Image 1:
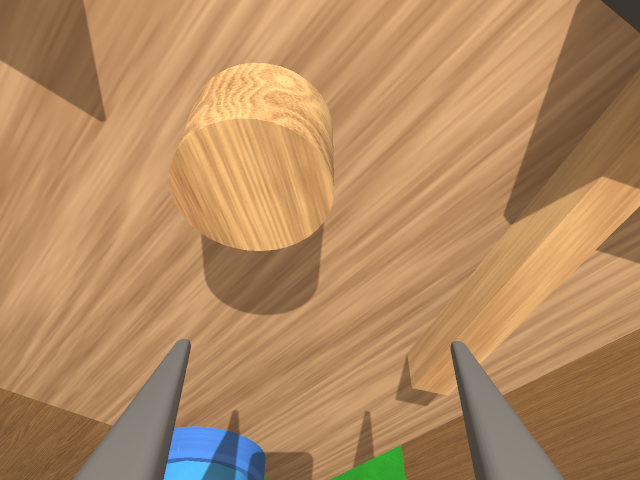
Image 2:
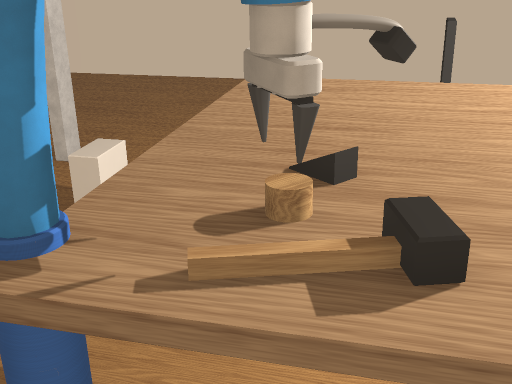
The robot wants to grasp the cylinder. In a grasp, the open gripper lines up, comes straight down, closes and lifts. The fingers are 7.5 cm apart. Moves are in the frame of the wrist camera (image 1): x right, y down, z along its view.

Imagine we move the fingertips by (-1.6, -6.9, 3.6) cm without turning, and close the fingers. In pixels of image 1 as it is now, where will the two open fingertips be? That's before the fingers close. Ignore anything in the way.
(171, 129) and (380, 130)

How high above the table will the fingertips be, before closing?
0.8 cm

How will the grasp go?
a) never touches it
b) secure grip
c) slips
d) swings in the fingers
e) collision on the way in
b

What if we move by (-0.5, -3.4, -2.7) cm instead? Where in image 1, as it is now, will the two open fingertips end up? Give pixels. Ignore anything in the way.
(137, 222) and (457, 224)

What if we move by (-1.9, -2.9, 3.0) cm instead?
(156, 242) and (372, 243)

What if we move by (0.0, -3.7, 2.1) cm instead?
(206, 217) and (434, 218)
